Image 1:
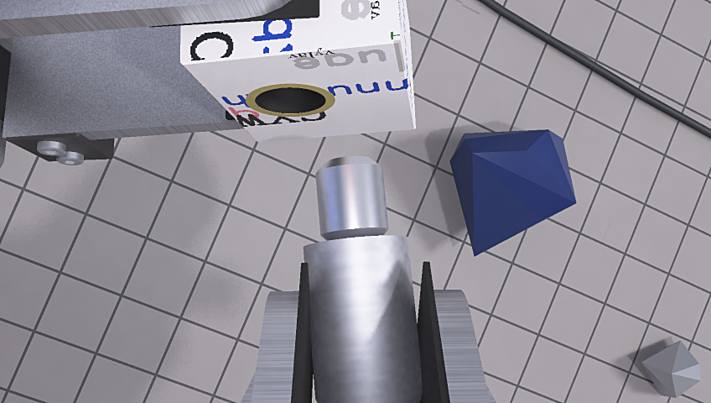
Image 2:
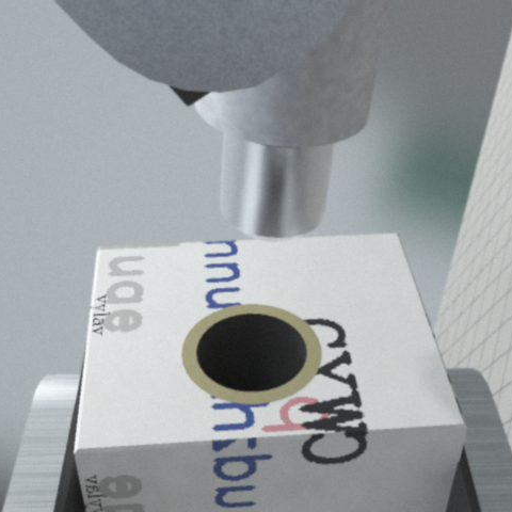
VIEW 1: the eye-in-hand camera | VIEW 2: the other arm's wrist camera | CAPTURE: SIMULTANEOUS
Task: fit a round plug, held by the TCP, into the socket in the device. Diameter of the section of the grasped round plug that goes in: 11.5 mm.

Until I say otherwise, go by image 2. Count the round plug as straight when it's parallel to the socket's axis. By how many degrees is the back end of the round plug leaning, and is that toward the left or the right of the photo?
4°, toward the right.

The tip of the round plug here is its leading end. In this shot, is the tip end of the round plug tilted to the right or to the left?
It's tilted to the left.

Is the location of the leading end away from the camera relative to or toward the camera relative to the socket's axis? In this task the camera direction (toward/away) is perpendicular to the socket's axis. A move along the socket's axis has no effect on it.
Away

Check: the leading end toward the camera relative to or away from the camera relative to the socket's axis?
Away

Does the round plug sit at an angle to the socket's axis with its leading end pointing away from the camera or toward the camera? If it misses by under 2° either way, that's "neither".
Toward

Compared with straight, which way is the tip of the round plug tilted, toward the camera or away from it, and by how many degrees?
Toward the camera, 3°
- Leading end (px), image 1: (348,161)
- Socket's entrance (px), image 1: (290,101)
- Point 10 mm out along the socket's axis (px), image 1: (291,156)
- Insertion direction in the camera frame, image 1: [-0.04, -0.97, 0.22]
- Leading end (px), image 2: (271,221)
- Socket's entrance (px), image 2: (251,351)
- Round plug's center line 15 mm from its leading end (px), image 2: (283,96)
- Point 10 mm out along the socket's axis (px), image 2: (251,281)
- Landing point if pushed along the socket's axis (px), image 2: (270,294)
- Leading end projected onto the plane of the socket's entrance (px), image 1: (345,102)

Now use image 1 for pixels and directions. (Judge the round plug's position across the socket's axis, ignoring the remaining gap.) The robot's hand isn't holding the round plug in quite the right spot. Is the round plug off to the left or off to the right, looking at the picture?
It's off to the right.

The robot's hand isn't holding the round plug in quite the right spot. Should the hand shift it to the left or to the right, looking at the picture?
It should shift it to the left.

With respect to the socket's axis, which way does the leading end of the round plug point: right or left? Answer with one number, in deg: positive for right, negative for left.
-3

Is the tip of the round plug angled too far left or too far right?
Too far left
